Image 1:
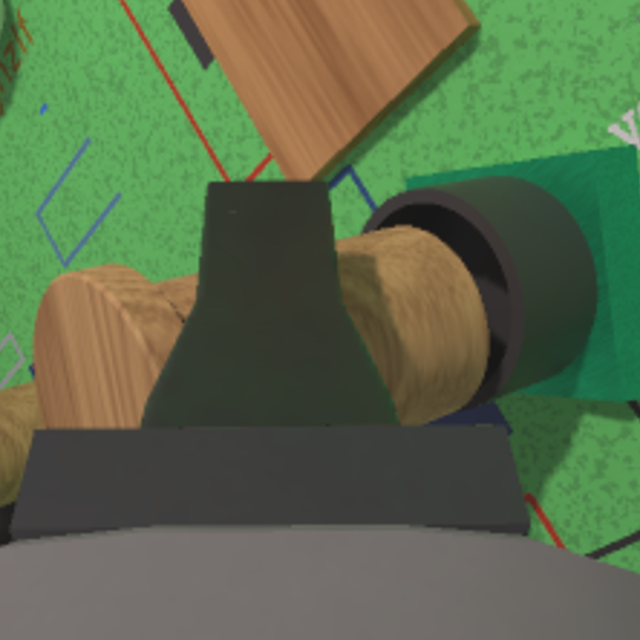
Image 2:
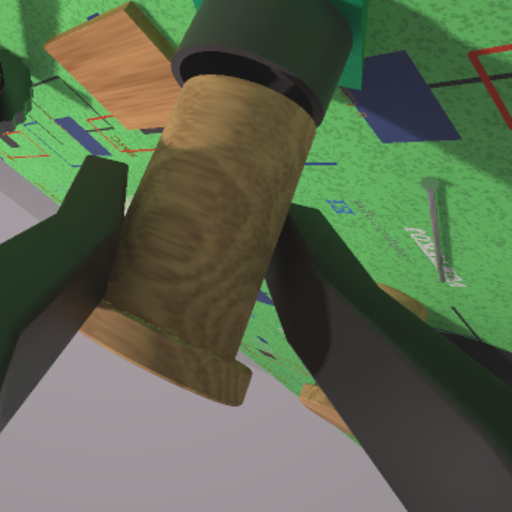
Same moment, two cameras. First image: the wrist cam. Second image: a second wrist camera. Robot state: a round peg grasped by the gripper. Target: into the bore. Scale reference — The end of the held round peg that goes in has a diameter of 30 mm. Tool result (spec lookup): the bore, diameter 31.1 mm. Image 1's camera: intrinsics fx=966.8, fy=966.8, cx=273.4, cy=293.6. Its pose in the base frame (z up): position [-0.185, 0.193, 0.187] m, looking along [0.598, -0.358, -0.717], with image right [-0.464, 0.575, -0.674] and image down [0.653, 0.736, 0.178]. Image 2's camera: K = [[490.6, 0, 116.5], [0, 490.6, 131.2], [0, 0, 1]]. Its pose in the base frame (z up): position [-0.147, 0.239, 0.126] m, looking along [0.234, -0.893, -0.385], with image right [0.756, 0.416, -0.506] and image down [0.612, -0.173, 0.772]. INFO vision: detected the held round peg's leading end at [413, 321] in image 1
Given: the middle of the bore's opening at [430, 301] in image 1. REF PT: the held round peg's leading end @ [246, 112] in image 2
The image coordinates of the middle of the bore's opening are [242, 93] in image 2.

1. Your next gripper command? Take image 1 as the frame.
Swing the round peg's rear end 3° toward the camera, pivoting on its tip. Shift the round peg 2.4 mm up in the image and 0.8 mm toward the camera. Then slide it straight in.
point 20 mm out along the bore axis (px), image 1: [336, 327]
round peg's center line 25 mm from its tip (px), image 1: [286, 362]
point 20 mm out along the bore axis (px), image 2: [206, 170]
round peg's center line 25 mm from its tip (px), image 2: [204, 215]
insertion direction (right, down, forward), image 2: [0.46, -0.85, 0.28]
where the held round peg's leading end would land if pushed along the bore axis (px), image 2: [253, 96]
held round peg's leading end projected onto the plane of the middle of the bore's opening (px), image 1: [430, 316]

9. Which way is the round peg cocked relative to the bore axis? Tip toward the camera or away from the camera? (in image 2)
toward
